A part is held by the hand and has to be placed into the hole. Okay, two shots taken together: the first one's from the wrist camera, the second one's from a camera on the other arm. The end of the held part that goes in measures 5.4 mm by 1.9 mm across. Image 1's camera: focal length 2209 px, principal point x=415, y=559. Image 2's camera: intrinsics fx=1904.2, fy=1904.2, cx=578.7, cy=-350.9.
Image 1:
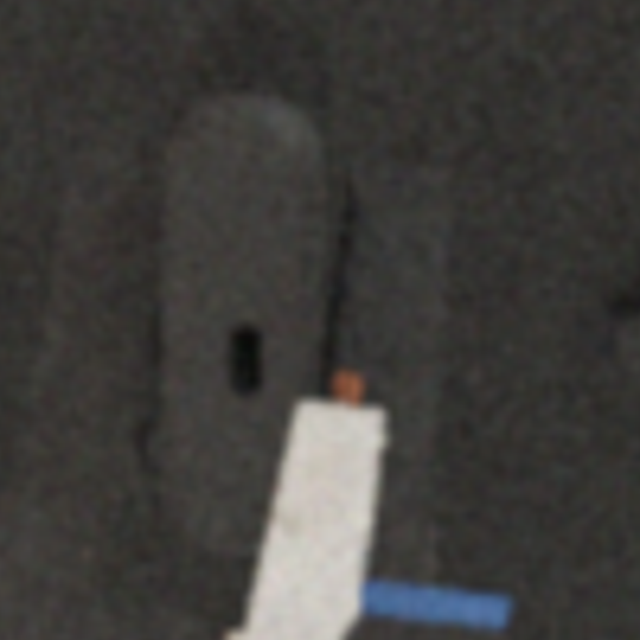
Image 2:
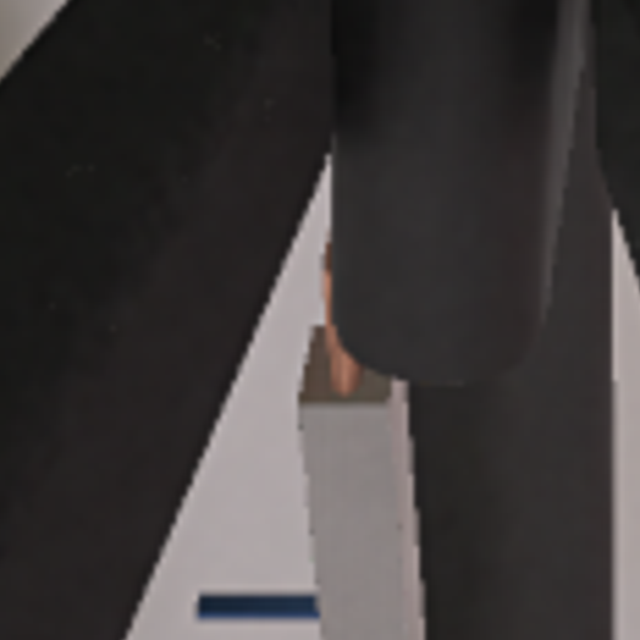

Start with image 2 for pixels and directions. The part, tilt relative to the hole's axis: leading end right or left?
Left
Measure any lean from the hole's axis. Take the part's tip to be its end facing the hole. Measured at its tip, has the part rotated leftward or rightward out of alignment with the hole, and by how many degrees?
Leftward, 4°
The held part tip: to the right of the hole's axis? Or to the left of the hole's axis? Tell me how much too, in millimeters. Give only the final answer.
8.2 mm left
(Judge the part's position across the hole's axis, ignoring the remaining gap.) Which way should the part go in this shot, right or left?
It should go right.
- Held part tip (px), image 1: x=345, y=403
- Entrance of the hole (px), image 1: x=244, y=362
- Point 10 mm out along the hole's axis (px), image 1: x=238, y=411
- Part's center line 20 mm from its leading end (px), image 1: x=326, y=510
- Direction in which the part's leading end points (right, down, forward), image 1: [0.04, -0.43, 0.90]
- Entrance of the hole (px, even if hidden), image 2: x=465, y=194
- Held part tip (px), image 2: x=339, y=246
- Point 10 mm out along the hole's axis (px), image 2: x=463, y=315
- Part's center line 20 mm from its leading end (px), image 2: x=360, y=476
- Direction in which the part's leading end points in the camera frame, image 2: [-0.02, -0.92, -0.38]
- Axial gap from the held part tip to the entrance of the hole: 3.8 mm
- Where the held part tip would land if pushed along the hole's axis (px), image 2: x=338, y=199
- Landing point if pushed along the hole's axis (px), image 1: x=346, y=385
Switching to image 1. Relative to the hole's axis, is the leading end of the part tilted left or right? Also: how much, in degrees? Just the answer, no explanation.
4 degrees right
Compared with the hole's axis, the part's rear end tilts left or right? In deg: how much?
4 degrees left
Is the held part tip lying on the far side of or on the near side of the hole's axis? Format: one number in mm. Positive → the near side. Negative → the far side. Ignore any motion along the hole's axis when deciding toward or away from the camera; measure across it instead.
-1.2
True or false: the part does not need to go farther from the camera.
True
